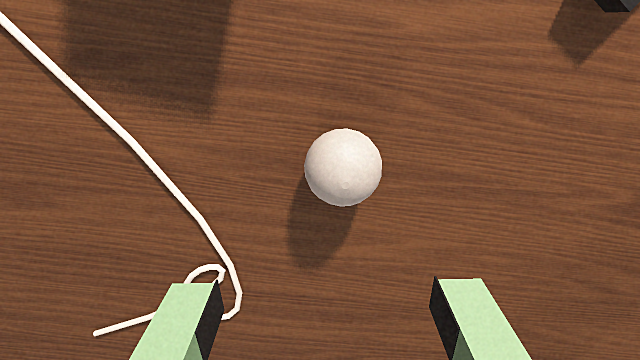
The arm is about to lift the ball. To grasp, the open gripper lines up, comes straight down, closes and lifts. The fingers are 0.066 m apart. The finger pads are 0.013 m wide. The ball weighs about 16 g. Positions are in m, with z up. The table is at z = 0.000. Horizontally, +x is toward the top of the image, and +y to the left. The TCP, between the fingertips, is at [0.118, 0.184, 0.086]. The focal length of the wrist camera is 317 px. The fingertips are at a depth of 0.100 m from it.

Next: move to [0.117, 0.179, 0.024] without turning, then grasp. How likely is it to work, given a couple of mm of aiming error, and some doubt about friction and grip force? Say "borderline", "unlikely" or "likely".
borderline

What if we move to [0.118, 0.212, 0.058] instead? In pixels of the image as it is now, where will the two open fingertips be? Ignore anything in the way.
[171, 239] and [338, 236]
